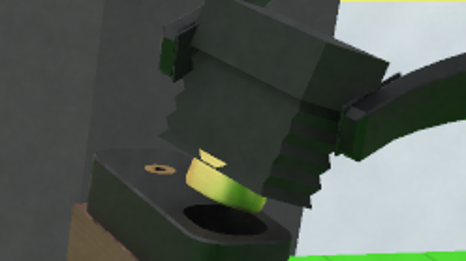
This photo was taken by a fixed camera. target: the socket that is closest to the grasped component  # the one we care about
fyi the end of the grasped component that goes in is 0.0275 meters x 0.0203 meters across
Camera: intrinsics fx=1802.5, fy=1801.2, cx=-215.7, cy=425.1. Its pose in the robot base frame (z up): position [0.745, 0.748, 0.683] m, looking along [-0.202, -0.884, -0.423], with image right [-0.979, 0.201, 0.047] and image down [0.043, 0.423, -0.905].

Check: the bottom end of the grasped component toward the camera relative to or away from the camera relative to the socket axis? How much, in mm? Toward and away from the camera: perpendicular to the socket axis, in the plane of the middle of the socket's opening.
Away, 10.2 mm
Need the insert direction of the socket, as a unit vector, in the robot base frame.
[0.00, 0.00, -1.00]
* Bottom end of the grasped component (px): (221, 197)
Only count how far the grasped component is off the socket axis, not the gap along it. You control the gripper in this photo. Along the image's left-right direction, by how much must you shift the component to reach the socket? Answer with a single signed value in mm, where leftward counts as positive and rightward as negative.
-2.0 mm
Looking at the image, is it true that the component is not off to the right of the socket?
Yes
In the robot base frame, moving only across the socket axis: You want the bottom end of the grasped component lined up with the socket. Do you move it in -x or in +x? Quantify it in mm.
+x, 2.7 mm
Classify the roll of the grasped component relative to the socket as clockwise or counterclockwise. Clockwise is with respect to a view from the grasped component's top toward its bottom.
Counterclockwise
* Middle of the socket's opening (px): (225, 219)
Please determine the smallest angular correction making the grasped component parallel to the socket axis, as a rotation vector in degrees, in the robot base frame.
[-1, 17, 0]
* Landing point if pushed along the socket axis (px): (219, 209)
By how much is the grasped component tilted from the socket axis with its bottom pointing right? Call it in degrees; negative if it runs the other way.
-15
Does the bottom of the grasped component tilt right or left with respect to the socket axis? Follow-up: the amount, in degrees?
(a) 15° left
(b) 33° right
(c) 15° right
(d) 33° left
a
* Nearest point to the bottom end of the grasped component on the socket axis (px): (226, 207)
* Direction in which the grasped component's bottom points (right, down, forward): [-0.32, 0.88, 0.34]
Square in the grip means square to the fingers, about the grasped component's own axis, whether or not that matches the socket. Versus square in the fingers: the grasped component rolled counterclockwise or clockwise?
Clockwise
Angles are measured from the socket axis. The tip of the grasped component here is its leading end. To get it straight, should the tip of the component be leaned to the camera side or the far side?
Lean it 8° to the far side.
